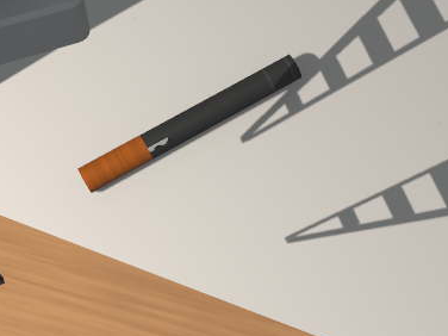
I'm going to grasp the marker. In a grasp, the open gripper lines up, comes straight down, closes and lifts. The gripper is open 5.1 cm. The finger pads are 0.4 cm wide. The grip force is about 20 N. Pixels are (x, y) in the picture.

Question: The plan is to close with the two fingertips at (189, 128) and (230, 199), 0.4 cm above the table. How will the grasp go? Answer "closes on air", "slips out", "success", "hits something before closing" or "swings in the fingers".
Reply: hits something before closing
